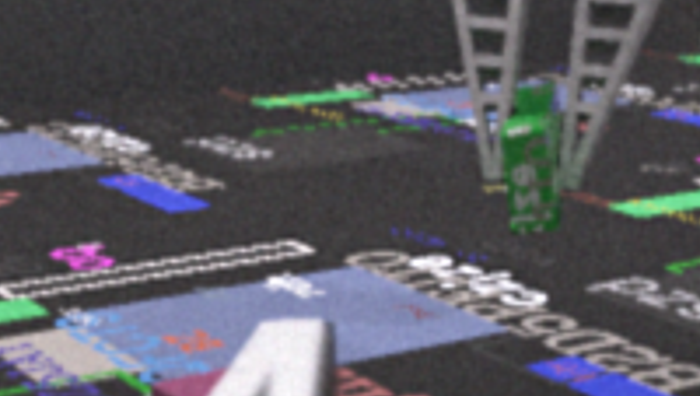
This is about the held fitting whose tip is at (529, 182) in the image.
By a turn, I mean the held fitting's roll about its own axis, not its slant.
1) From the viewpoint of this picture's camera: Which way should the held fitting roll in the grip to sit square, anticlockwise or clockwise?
clockwise

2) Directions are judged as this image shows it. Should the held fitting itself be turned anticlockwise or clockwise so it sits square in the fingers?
clockwise

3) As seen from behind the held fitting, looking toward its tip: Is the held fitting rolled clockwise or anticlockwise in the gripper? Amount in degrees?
12° clockwise

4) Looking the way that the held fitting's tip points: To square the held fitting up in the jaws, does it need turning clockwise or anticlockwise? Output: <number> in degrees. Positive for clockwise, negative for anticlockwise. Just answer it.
-12
